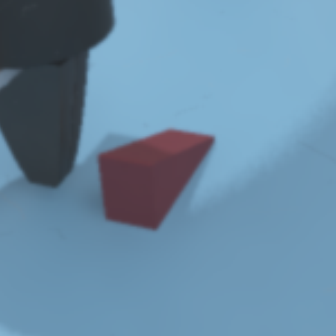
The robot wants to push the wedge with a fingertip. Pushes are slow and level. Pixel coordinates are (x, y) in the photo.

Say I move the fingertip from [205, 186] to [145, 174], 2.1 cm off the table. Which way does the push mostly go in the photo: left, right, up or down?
left

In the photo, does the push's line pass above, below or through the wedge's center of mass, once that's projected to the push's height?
Below it

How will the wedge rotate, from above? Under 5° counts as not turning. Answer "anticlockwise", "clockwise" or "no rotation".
clockwise
